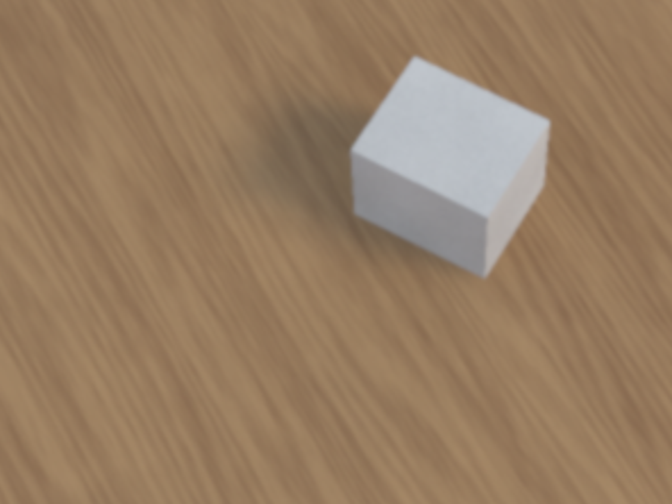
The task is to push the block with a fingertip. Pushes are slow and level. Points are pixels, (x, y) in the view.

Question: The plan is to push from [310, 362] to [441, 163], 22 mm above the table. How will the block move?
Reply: It slides along with almost no turn.
